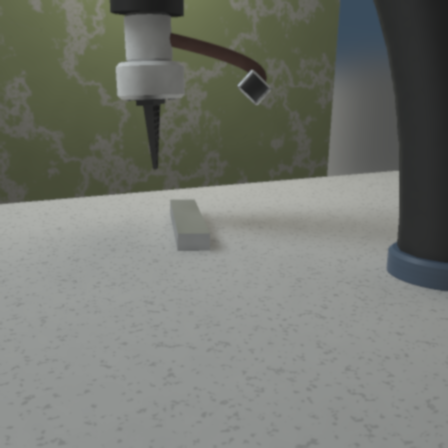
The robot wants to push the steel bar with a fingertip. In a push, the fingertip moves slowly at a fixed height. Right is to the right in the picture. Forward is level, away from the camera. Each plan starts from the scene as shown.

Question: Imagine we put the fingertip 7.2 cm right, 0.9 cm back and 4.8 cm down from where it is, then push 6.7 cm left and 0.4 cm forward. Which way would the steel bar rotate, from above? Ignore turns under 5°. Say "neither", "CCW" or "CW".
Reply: CCW

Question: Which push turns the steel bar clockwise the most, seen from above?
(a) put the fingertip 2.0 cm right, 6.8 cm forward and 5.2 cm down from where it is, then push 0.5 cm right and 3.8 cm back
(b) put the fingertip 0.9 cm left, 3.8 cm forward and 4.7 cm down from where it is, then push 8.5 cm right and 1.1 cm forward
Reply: (b)

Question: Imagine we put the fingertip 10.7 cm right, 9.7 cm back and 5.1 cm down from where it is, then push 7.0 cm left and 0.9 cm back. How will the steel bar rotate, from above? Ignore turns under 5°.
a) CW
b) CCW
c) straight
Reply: a

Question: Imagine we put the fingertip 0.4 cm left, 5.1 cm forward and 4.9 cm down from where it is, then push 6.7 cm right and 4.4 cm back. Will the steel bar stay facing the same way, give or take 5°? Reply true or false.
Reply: false

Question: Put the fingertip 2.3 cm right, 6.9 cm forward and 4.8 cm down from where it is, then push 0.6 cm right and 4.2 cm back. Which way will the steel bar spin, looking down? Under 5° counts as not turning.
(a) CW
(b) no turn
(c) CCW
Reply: b

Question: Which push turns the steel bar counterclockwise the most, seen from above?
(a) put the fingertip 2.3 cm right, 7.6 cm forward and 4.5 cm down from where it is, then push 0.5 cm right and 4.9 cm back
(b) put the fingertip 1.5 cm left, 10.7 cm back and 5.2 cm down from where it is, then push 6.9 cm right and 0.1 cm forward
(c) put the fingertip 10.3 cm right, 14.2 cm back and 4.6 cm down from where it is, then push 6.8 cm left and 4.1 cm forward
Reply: (b)
